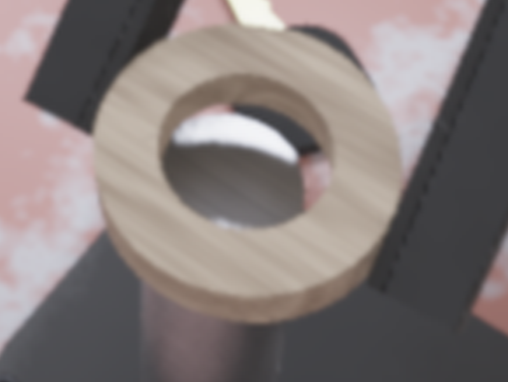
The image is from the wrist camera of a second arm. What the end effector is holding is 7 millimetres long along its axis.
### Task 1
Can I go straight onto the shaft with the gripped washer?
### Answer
Not yet. Tilt the gripped washer's top 2.7° right and 5.1° farther from the camera, pivoting on its leading end. Move the gripped washer 0.3 cm left and 0.4 cm farther from the camera. Then slide it straight on.

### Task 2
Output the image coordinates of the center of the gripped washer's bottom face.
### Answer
[244, 177]

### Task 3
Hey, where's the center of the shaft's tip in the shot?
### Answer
[224, 181]

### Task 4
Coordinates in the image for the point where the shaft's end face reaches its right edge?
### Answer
[305, 193]

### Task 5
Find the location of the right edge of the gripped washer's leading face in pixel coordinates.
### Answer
[397, 195]

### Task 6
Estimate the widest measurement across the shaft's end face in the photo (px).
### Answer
162 px

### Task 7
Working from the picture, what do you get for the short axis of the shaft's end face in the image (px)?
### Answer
135 px

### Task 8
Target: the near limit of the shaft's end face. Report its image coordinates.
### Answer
[217, 252]

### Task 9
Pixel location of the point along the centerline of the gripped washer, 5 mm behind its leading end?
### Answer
[245, 156]

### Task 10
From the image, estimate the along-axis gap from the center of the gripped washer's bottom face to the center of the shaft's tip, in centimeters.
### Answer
0.8 cm

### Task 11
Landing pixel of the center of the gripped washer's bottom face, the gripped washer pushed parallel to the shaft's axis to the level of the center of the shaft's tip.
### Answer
[241, 212]
